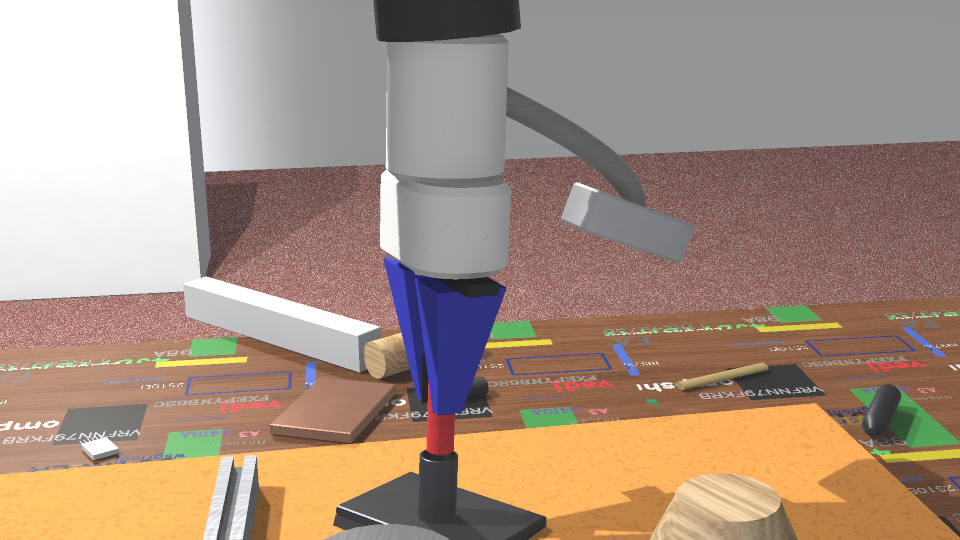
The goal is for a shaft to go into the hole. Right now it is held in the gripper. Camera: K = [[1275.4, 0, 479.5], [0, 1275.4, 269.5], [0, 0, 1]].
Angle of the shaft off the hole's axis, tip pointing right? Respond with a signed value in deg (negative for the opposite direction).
0
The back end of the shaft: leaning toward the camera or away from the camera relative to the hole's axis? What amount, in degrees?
0°
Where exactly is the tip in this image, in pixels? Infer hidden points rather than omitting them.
x=440, y=451
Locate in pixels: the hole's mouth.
x=438, y=454
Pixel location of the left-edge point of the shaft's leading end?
x=428, y=450
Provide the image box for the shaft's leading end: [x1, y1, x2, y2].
[428, 447, 451, 455]
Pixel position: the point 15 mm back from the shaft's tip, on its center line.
x=440, y=424
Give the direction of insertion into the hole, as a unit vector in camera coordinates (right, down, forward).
[-0.04, 0.97, 0.24]
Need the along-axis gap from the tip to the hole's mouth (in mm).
2 mm
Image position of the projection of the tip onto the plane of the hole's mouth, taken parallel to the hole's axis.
x=439, y=455
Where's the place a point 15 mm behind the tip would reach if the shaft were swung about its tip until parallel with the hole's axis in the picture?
x=440, y=424
